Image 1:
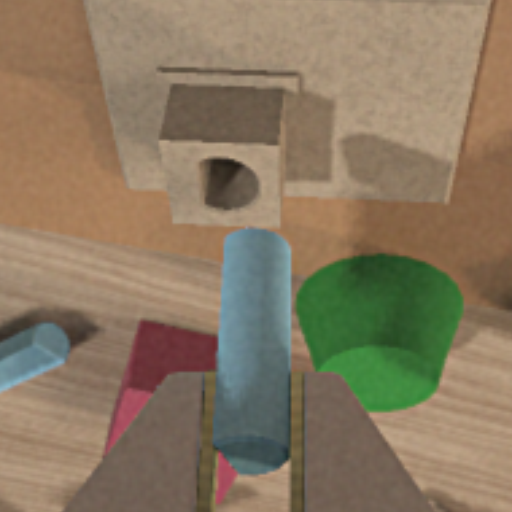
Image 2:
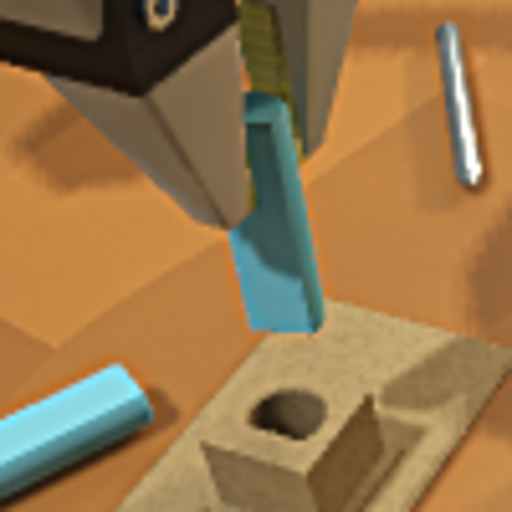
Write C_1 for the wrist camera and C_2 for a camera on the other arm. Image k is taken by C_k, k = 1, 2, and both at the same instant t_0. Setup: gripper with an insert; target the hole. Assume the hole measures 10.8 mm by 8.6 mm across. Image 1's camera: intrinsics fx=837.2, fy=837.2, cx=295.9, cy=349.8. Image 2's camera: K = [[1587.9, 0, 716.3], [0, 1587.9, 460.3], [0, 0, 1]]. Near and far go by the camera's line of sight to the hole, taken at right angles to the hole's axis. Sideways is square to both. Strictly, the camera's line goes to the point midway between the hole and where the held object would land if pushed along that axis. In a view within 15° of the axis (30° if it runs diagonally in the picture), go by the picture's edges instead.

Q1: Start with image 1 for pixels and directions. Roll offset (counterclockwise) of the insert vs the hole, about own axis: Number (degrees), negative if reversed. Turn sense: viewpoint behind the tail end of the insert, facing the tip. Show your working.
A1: Across its tip, its midline runs from (231, 254) to (278, 244)
Matched to the hole, that would run from (230, 249) to (279, 249)
So it's rolled about 17° counterclockwise
=> 17
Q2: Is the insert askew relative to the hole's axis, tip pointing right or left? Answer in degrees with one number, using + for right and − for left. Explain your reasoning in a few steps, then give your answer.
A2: Tip at (254, 249)
30 mm back along its center line: (248, 439)
If it were straight, that would be at (232, 437)
The difference has a component of 15.5 px right
At about 8.29 px/mm, that's 15.5 / 8.29 = 1.9 mm
Its tail end leans asin(1.9 / 30) = 4° that way, so its tip points left
=> -4
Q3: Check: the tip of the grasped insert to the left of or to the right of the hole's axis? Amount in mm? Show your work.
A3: Tip at (254, 249), hole at (222, 186)
Gap along the axis ≈ 12.3 mm
Pushed straight in, it lands at (262, 187)
Its miss has a component of 39.1 px right
Scale that way ≈ 6.73 px/mm
Offset = 39.1 / 6.73 = 5.8 mm
=> 5.8 mm right
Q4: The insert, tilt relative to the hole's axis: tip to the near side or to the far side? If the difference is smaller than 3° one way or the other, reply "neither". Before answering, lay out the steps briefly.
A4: If it were straight, the insert would be seen about 49° from end-on
It's seen about 50° from end-on
Its tail end leans 50 - 49 = 1° to the far side, so its tip points to the near side
=> neither
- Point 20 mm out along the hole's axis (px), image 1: (206, 291)
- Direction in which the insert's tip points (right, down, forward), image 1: [0.00, -0.83, 0.55]
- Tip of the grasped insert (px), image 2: (288, 321)
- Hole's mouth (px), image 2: (285, 415)
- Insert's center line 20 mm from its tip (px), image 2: (262, 197)
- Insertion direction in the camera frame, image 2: [0.01, 0.68, 0.73]
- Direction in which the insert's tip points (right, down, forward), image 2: [-0.02, 0.72, 0.70]
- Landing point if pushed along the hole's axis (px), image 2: (307, 386)
